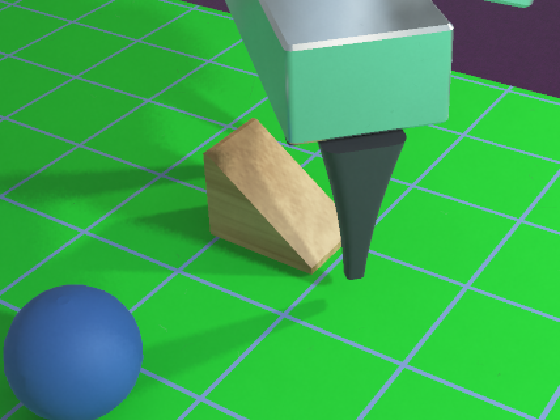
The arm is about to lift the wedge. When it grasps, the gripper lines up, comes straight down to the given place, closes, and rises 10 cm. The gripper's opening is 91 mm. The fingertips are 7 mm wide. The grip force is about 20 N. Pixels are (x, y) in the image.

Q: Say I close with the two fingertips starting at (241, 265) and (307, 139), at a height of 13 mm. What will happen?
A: It's held firmly, and lifts cleanly.
